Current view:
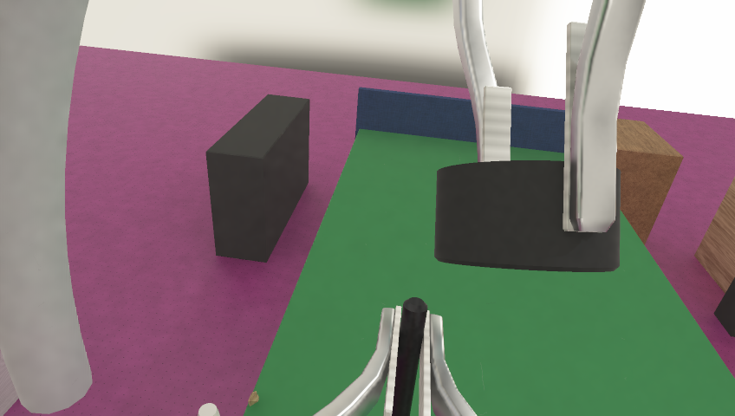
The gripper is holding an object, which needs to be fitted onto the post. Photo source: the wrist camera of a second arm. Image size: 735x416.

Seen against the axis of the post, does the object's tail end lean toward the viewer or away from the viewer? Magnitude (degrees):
Away, 23 degrees
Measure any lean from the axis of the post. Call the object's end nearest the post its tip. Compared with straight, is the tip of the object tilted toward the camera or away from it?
The tip is tilted 23° toward the camera.
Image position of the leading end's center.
(521, 264)
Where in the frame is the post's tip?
(416, 301)
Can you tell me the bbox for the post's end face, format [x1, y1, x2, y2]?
[408, 297, 423, 305]
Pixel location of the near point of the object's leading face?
(523, 270)
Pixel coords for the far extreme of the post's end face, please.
(417, 297)
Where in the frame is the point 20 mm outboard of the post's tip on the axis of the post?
(429, 215)
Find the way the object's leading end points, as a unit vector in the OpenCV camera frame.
[-0.04, 1.00, -0.05]
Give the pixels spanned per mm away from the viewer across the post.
2.5
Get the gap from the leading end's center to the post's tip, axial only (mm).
12.1 mm
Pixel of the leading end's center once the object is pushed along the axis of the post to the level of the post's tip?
(509, 315)
